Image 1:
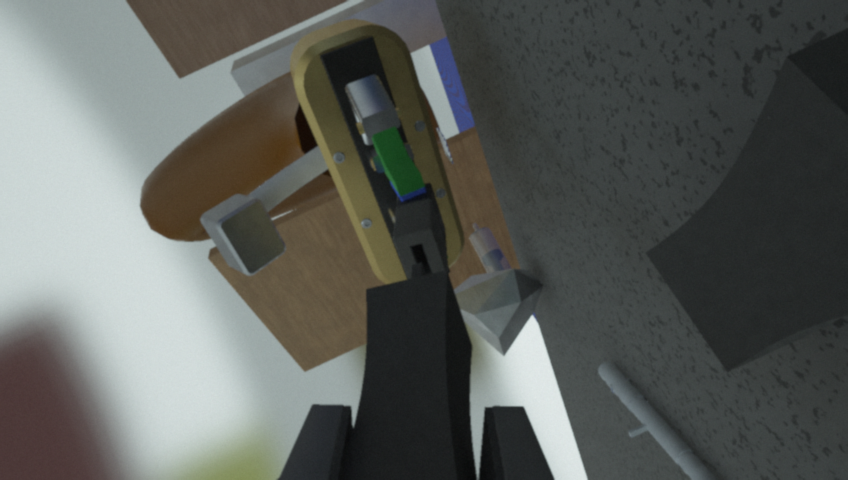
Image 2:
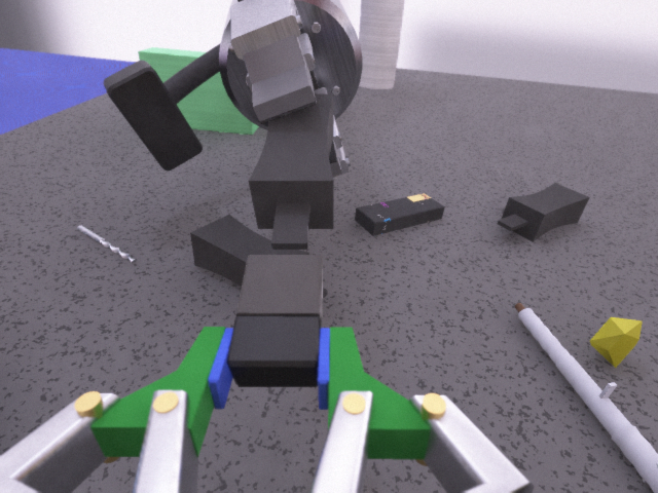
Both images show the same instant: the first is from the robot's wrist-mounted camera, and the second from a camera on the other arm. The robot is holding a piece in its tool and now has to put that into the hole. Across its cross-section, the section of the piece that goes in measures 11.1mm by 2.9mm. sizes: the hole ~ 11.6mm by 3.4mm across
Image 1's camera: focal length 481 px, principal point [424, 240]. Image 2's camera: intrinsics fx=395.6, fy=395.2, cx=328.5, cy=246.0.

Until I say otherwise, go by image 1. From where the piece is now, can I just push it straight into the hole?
Yes. It's lined up and straight, so guide it straight in.
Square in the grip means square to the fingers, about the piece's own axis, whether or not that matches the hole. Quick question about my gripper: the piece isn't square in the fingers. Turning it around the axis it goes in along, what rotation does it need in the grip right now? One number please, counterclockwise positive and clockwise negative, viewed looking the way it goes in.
-17.3°
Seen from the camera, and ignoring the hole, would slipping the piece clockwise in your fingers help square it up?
Yes
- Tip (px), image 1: [422, 277]
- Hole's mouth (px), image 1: [421, 260]
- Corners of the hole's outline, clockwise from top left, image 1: [411, 246], [421, 244], [431, 273], [421, 275]
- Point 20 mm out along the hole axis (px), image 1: [421, 300]
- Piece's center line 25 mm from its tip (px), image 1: [421, 334]
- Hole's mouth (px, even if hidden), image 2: [286, 268]
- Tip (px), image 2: [289, 246]
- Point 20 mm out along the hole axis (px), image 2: [291, 221]
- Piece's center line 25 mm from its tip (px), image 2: [294, 194]
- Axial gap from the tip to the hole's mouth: 9 mm
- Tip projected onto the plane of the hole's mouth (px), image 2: [287, 268]
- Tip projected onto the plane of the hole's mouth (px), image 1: [422, 260]
